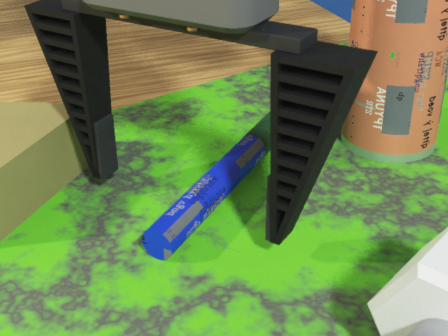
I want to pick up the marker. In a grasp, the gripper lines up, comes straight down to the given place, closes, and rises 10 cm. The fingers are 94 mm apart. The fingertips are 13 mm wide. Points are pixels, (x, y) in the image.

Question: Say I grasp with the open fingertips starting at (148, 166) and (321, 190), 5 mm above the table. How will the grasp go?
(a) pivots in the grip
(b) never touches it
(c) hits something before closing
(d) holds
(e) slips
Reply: d
